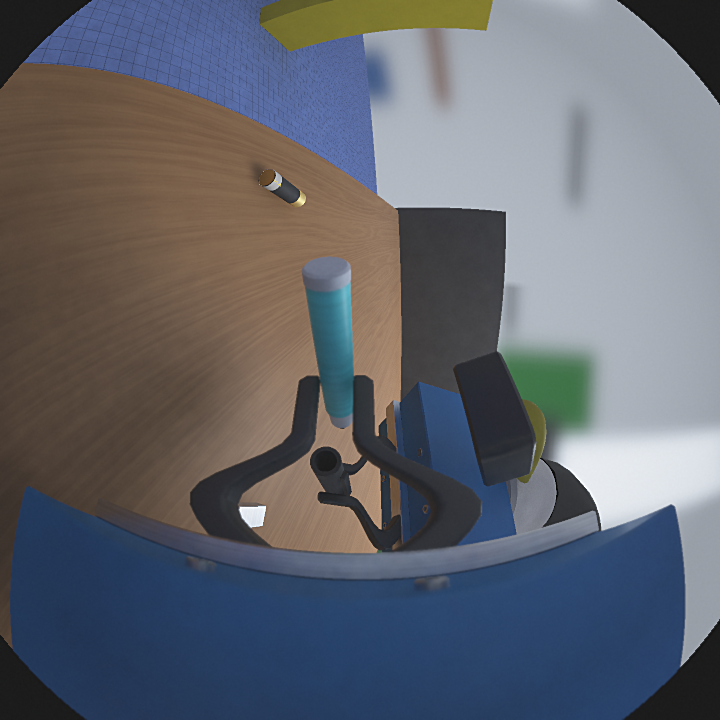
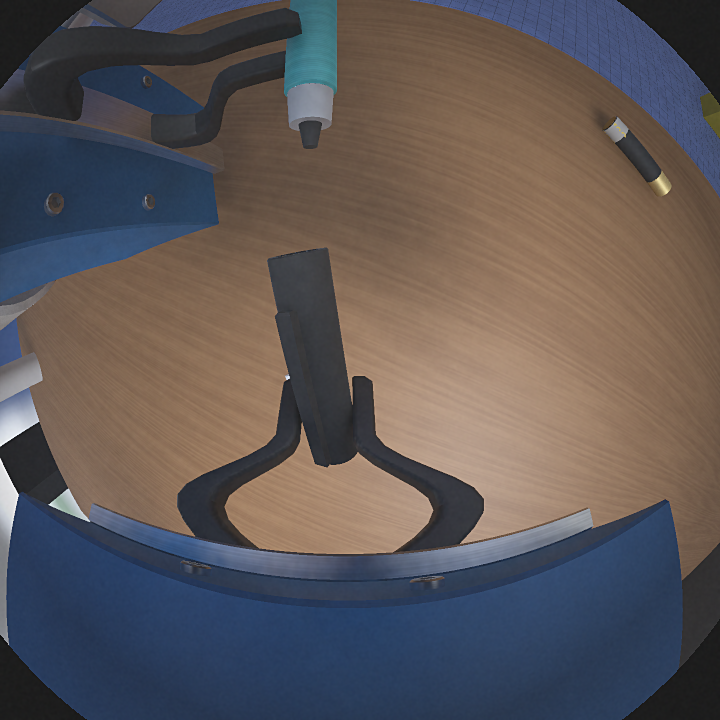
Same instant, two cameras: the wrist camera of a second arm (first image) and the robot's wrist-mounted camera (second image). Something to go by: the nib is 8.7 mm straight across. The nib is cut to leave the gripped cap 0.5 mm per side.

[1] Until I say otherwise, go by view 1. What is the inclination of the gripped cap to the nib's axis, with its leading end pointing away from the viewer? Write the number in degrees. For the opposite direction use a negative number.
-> -6

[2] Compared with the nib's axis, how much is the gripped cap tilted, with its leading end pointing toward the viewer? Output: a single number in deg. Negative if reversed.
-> 6

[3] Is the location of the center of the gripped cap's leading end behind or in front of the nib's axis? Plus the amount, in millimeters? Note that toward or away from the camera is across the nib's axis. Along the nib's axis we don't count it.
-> in front, 3 mm

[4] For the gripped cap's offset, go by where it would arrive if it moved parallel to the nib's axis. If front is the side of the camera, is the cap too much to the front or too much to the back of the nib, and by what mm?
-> Too much to the front, 3 mm.

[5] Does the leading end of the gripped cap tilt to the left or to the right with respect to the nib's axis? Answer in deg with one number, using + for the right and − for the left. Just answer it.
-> -1

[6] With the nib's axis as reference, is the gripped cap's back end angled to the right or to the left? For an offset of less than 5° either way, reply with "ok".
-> ok
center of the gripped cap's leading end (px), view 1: (325, 460)
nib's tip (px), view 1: (342, 426)
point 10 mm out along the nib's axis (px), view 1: (344, 439)
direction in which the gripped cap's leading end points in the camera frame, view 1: [-0.03, -0.62, -0.78]
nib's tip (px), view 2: (310, 147)
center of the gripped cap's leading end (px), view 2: (297, 252)
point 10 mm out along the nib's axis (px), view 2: (311, 196)
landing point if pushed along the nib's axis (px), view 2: (294, 160)
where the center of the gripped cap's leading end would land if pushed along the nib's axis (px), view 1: (318, 436)

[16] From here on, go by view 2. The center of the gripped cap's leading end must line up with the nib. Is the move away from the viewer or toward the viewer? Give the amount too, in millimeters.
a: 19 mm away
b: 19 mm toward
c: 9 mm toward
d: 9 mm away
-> c

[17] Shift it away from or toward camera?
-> Toward
